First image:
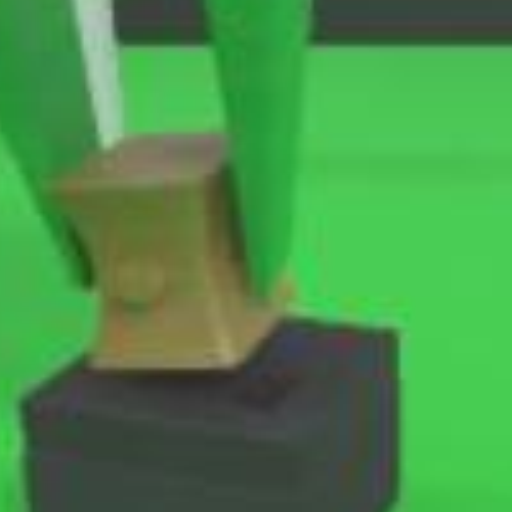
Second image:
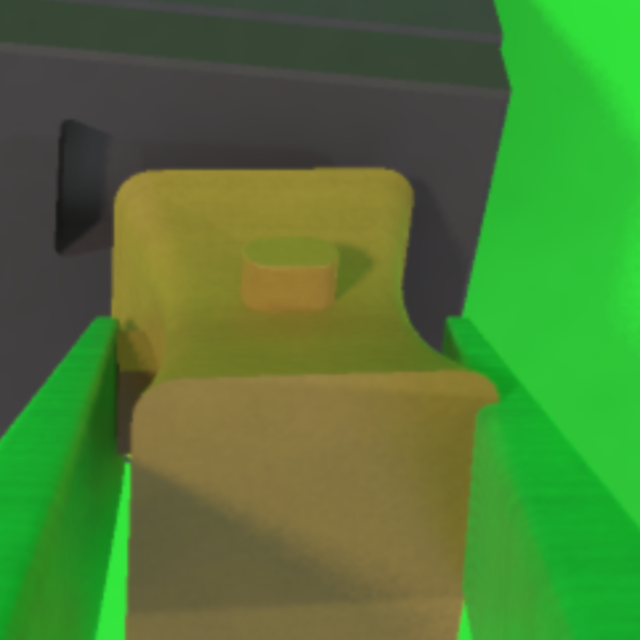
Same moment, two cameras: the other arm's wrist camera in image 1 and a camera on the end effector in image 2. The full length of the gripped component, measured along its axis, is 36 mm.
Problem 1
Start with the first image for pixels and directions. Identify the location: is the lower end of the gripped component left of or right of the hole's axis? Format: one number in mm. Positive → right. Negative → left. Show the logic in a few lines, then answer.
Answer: Leading end at (203, 356), hole at (267, 392)
Gap along the axis ≈ 0.8 mm
Pushed straight in, it lands at (204, 360)
Its miss has a component of 61.5 px left
Scale that way ≈ 5.8 px/mm
Offset = 61.5 / 5.8 = 10.6 mm
So: -10.6

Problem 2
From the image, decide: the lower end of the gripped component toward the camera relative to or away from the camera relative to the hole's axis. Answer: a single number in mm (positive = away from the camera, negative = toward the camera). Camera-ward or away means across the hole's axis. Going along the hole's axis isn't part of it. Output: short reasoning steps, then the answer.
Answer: The first image: leading end at (203, 356), hole at (267, 392)
The second image: leading end at (250, 284), hole at (98, 192)
Let g be the gap along the axis, d the offset away from the first image's camera, and s the offset to the right in the first image
s ≈ -10.6 mm
In the first image it looks 6.7 mm out along the axis: 0.91 g + 0.41 d + 0.01 s = 6.7
In the second image it looks 16.7 mm across the axis (right is positive): 0.51 d - 0.86 s = 16.7
Solving: g = 0.8 mm, d = 14.9 mm
So: 14.9

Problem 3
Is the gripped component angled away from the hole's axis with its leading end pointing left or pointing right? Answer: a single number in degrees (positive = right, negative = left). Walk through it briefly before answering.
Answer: Leading end at (203, 356)
30 mm back along its center line: (168, 192)
If it were straight, that would be at (194, 190)
The difference has a component of 26.1 px left
At about 6.06 px/mm, that's 26.1 / 6.06 = 4.3 mm
Its rear end leans asin(4.3 / 30) = 8° that way, so its leading end points right
So: 8
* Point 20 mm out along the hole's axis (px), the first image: (263, 279)
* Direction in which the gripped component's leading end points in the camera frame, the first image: [0.12, 0.87, 0.47]
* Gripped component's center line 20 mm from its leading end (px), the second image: (277, 412)
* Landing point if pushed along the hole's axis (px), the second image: (250, 279)
